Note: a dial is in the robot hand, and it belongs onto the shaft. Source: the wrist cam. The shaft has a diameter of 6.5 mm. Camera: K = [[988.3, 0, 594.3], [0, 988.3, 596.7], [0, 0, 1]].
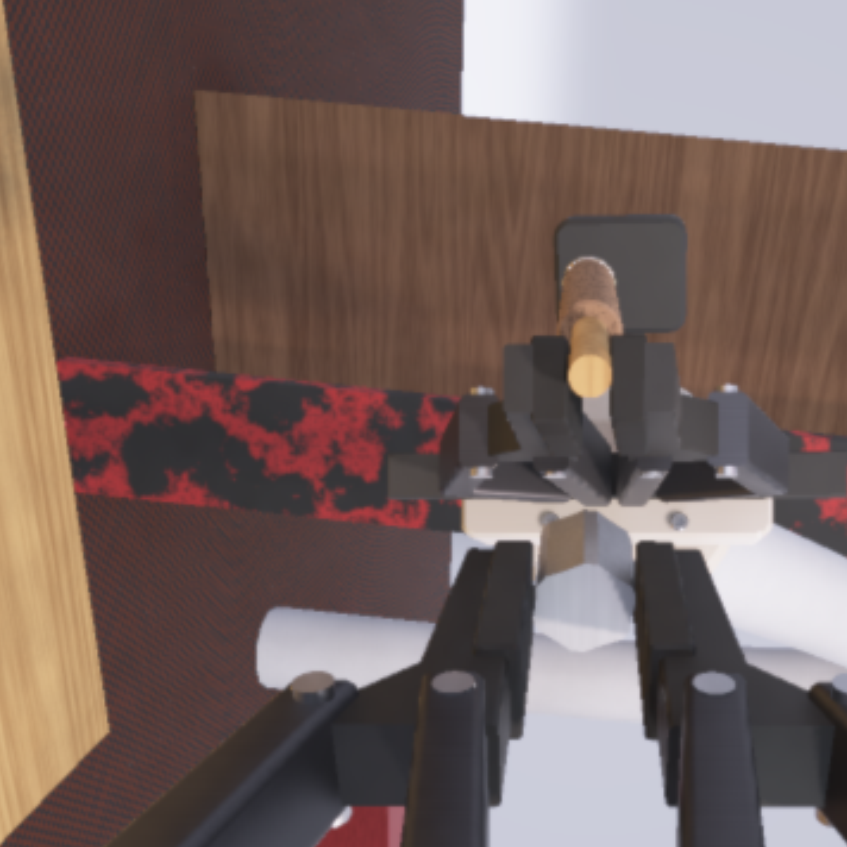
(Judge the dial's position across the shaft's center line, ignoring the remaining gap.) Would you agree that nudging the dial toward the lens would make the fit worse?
No
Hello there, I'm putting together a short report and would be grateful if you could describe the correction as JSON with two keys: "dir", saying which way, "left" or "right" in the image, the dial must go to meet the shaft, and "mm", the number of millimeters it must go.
{"dir": "right", "mm": 1.0}
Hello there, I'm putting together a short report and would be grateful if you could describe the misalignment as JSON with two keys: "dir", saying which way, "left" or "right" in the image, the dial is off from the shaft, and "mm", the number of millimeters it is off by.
{"dir": "left", "mm": 1.0}
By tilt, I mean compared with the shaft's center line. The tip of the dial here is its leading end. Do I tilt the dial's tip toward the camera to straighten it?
No.
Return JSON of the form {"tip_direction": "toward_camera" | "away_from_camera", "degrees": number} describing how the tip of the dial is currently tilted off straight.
{"tip_direction": "toward_camera", "degrees": 8.8}
